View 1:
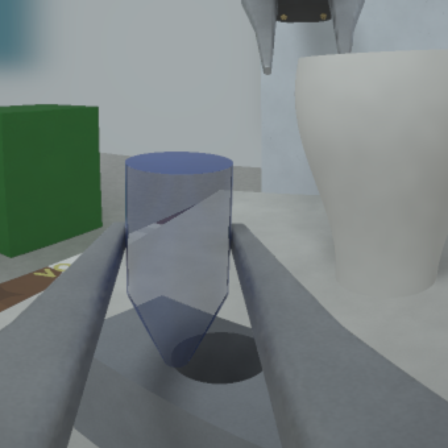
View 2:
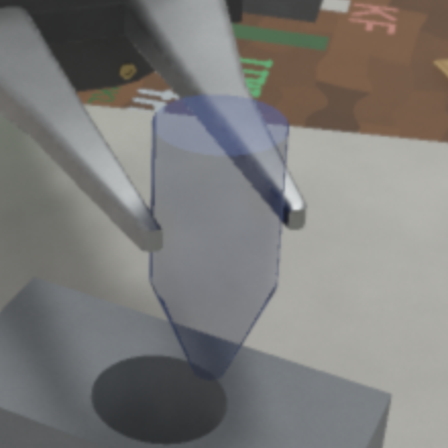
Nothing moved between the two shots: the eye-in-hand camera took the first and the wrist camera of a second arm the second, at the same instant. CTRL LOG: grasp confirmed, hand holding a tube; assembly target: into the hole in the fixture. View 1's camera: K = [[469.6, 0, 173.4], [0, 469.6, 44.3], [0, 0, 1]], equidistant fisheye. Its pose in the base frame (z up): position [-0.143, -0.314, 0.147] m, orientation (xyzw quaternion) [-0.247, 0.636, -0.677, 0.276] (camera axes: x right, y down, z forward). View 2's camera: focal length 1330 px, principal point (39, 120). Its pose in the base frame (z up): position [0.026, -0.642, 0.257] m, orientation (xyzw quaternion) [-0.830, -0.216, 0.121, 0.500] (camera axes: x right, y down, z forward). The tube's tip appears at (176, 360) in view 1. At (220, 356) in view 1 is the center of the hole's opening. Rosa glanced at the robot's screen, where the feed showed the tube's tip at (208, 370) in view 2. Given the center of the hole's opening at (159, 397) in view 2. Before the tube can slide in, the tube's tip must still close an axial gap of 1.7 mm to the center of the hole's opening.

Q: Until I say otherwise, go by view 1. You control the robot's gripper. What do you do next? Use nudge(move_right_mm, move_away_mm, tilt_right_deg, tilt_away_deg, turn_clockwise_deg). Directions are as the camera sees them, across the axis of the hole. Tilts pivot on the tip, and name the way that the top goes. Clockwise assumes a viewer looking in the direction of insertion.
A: nudge(13.5, 5.2, -2, 2, 0)
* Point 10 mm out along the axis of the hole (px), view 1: (220, 330)
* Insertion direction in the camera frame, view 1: [0.02, 1.00, -0.07]
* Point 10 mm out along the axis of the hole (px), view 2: (161, 363)
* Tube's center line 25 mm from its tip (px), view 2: (212, 281)
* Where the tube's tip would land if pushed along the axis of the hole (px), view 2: (208, 376)
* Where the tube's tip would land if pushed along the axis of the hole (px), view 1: (176, 365)
